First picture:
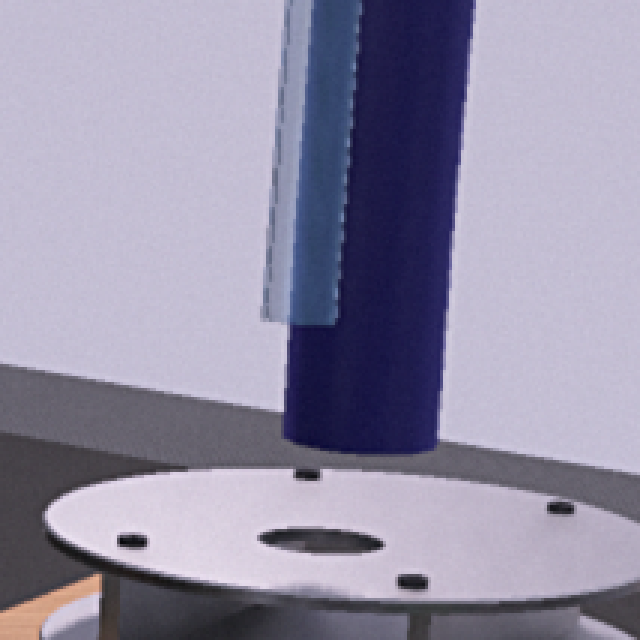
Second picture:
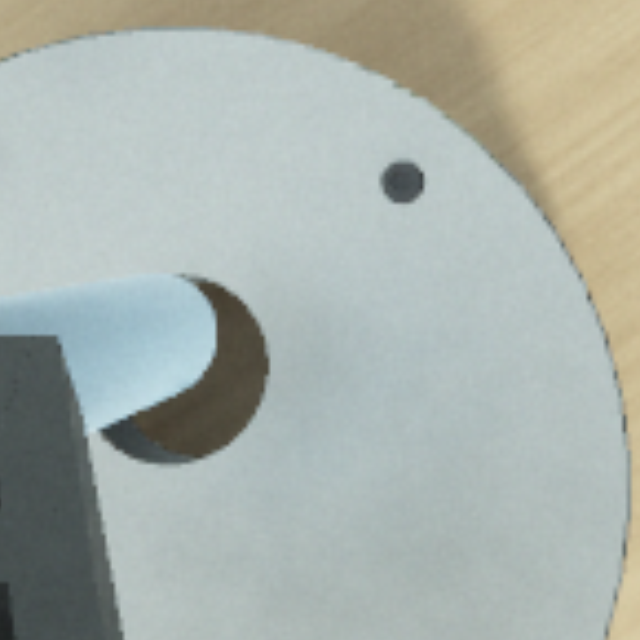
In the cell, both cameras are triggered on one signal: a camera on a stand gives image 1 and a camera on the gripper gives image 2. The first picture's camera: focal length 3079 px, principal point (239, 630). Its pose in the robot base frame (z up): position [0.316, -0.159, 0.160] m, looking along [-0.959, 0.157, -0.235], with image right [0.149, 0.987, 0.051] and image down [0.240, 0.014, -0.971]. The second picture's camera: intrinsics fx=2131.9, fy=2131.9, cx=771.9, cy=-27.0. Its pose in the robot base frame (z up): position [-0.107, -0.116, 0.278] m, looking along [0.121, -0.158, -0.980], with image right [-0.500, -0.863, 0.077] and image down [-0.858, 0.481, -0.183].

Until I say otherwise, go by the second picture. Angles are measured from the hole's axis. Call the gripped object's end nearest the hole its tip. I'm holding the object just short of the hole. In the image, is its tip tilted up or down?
Up
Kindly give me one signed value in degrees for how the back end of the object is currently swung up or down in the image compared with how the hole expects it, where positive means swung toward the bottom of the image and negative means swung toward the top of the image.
+4.4°
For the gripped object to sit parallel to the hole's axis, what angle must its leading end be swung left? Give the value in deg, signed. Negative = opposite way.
-0.3
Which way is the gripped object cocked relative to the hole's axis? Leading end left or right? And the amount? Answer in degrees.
Left, 0.3 degrees
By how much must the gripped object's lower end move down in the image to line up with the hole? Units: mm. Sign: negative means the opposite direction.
2.6
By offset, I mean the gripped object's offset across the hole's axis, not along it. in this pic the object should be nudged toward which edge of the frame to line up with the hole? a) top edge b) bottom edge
b
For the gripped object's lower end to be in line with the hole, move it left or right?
Left
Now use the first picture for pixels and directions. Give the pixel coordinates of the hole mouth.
(321, 540)
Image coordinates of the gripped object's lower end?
(298, 321)
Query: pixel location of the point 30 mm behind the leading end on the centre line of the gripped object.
(315, 93)
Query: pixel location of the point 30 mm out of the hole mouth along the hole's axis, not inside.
(334, 320)
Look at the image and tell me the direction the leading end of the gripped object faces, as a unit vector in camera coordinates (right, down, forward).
[-0.07, 0.98, 0.16]
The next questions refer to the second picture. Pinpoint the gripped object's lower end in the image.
(153, 335)
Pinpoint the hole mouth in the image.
(173, 369)
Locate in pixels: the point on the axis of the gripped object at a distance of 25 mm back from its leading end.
(77, 358)
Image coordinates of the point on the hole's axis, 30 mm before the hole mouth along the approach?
(97, 368)
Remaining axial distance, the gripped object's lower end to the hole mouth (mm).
29.8 mm
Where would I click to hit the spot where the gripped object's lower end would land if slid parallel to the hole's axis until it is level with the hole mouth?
(219, 340)
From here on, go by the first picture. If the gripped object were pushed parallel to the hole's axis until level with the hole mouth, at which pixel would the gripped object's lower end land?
(286, 540)
